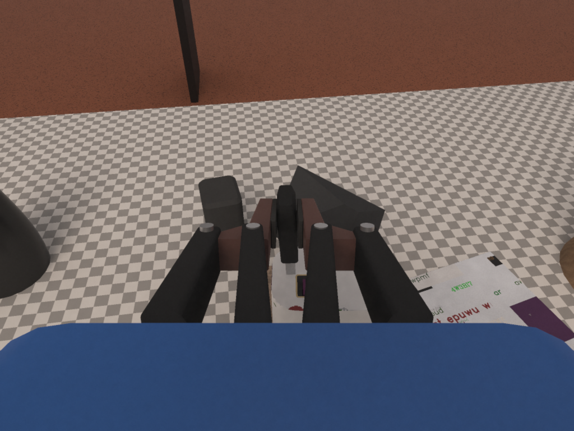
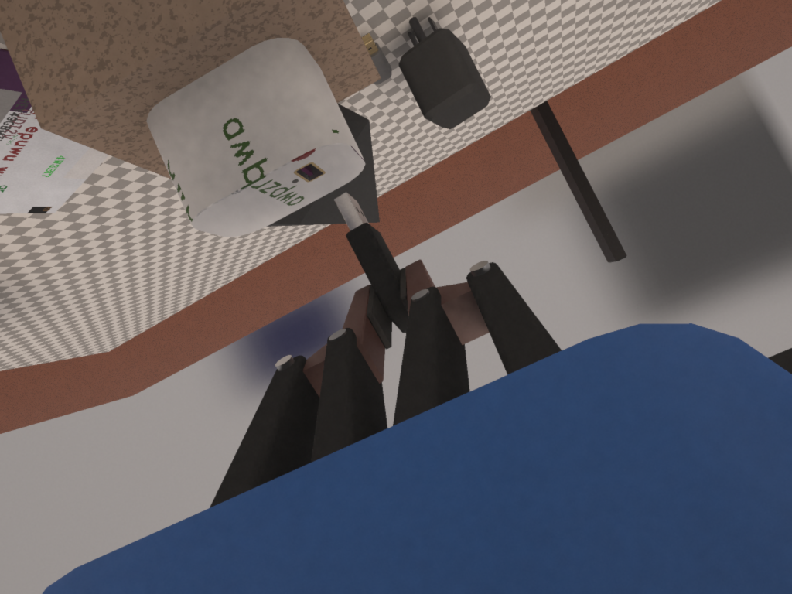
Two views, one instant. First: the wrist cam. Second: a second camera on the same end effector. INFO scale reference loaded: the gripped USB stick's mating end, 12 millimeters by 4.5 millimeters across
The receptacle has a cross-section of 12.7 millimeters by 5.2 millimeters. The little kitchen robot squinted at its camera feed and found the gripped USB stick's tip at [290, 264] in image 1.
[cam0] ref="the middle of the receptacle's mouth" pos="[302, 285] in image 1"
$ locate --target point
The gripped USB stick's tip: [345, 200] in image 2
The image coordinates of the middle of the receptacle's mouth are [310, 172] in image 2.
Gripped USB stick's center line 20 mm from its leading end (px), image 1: [288, 237]
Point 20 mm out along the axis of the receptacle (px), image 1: [303, 258]
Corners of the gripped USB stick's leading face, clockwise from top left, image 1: [286, 254], [295, 254], [295, 274], [286, 275]
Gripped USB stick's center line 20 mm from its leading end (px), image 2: [374, 255]
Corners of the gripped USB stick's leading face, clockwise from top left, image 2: [333, 199], [346, 191], [357, 201], [345, 208]
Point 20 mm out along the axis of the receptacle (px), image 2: [336, 230]
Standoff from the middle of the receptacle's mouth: 12 mm
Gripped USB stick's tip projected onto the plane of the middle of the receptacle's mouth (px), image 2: [329, 166]
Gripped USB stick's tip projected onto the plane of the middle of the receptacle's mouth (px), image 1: [290, 280]
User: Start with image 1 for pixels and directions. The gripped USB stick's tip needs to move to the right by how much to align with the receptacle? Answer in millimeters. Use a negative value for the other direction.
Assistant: 6
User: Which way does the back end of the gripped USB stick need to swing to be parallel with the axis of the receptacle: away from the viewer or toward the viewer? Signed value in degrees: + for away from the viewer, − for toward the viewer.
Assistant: 4
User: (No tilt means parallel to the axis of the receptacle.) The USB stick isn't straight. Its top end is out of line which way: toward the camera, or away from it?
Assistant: toward
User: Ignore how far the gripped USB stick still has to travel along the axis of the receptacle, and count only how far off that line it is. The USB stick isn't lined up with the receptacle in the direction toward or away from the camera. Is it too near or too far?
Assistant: Too far
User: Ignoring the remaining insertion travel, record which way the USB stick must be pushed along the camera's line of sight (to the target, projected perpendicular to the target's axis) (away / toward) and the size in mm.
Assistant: Toward, 3 mm
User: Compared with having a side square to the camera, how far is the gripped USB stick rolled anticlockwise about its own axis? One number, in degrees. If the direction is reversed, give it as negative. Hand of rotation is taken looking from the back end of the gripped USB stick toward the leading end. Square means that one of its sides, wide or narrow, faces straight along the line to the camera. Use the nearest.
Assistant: -3
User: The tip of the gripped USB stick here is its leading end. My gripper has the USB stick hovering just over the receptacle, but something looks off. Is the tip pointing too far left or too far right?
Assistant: Too far right.
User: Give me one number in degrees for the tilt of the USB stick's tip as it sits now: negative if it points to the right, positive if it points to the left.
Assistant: -3°
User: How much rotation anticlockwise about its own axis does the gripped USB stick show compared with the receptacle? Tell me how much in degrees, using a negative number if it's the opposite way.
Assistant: 0
